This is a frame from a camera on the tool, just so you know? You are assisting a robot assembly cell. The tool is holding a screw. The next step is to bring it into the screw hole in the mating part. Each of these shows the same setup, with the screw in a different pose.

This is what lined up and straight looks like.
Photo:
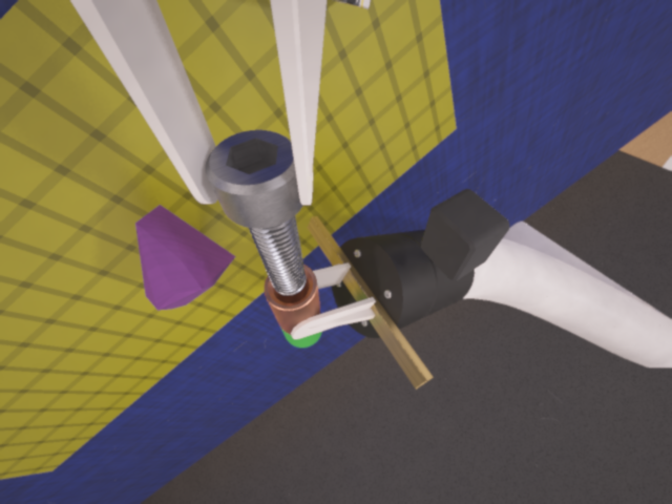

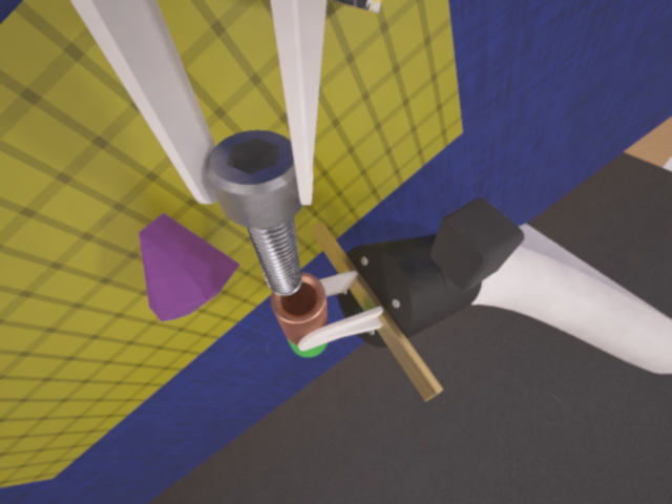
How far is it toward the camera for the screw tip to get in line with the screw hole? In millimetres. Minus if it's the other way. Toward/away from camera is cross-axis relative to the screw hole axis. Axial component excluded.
7.5
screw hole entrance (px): (298, 296)
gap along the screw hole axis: 4.3 mm

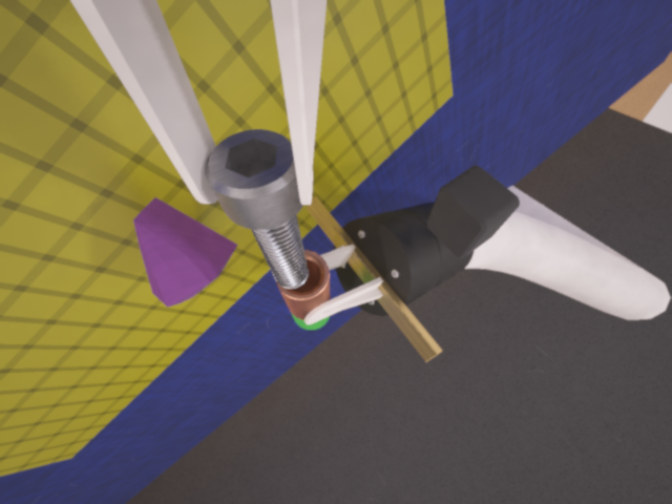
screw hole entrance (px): (302, 273)
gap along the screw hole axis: 1.0 mm

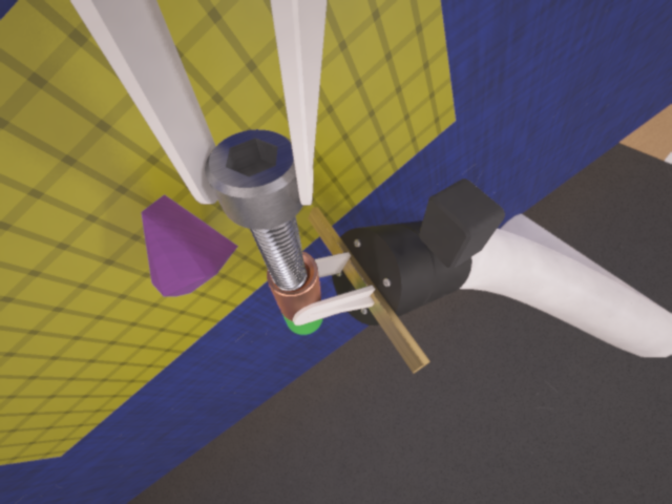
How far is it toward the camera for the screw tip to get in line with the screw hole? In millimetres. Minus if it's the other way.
-4.6
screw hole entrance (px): (292, 271)
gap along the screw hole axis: 5.5 mm
